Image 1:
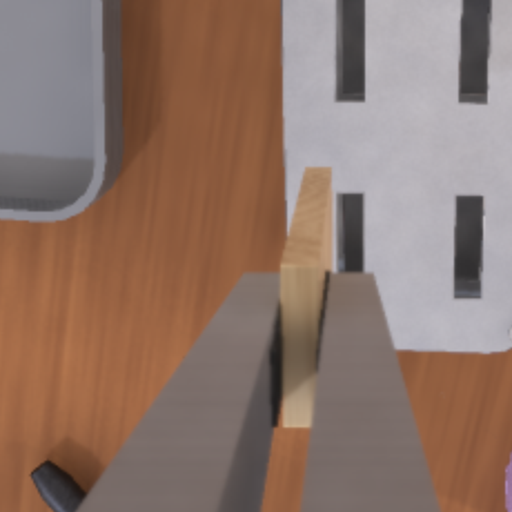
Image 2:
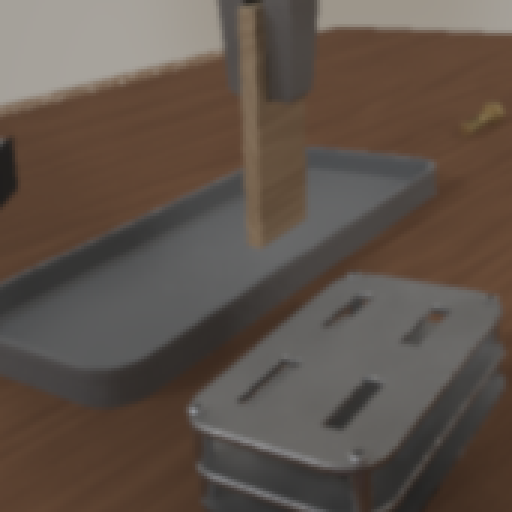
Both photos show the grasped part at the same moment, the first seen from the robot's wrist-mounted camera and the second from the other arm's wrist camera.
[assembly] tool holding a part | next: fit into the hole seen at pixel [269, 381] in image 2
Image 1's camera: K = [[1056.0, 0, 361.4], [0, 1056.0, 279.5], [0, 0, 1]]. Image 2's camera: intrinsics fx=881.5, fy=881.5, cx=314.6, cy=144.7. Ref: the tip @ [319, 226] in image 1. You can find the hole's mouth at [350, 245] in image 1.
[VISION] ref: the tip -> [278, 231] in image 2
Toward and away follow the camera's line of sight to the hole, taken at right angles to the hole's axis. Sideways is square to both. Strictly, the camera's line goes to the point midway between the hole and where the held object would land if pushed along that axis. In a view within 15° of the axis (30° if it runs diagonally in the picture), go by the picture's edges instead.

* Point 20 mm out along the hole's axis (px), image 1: [340, 270]
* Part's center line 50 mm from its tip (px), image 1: [305, 315]
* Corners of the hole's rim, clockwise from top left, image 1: [336, 193], [364, 193], [364, 295], [337, 294]
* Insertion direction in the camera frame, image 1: [0.09, -0.30, 0.95]
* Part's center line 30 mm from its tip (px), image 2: [275, 127]
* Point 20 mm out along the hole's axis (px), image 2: [261, 314]
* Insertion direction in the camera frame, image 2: [0.09, 0.96, 0.28]
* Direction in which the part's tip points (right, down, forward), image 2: [0.01, 0.95, 0.32]
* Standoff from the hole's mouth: 37.9 mm
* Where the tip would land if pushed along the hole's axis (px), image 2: [291, 355]
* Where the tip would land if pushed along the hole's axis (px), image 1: [341, 183]
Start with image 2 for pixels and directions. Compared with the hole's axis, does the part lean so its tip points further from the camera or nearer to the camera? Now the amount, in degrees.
Further, 3.3°
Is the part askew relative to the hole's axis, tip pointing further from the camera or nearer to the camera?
Further
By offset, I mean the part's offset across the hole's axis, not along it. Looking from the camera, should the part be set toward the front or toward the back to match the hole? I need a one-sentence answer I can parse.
It should be set toward the front.
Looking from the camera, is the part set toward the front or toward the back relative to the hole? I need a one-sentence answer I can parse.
It is set toward the back.
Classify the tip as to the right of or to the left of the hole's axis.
Right
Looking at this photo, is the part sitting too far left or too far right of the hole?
It's sitting too far right.
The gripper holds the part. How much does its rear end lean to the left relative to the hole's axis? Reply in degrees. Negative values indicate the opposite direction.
-4.2
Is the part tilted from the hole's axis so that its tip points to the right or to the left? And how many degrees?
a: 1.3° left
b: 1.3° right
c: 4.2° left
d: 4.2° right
c
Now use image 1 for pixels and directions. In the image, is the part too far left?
Yes
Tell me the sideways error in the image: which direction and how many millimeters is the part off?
Left, 7.4 mm
